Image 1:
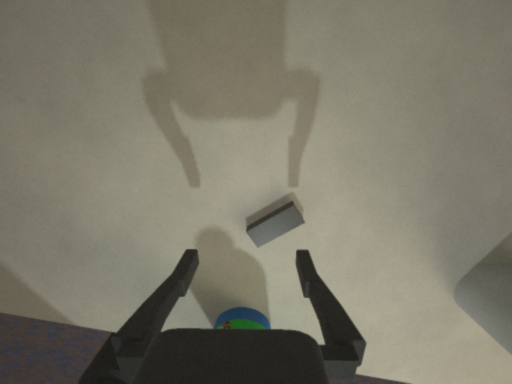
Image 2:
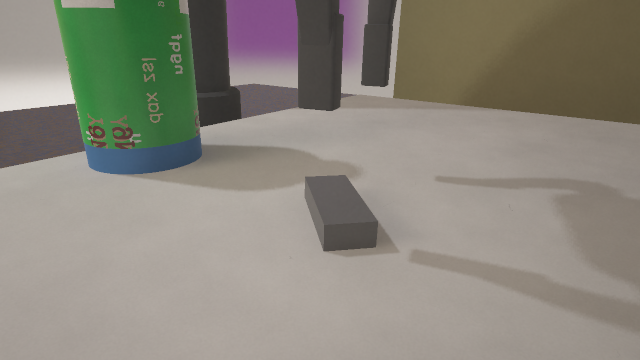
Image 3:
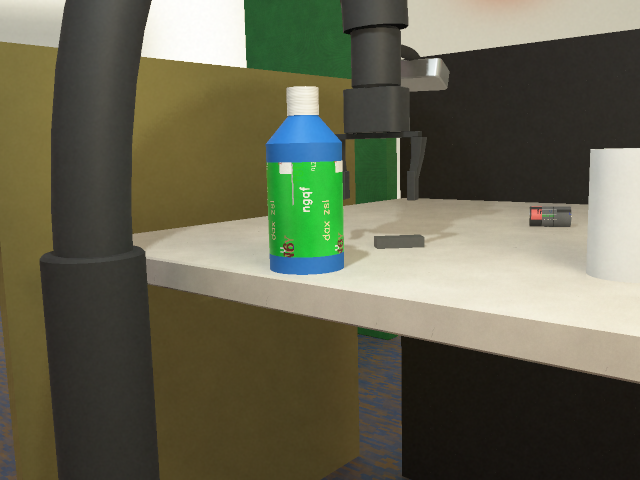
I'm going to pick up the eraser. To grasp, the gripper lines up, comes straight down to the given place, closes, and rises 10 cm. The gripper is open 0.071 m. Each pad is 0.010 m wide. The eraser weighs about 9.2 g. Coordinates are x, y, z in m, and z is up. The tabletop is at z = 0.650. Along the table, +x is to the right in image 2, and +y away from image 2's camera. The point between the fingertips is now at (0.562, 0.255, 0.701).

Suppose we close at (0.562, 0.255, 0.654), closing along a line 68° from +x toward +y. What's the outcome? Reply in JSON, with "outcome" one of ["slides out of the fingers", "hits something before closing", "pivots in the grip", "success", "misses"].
{"outcome": "hits something before closing"}
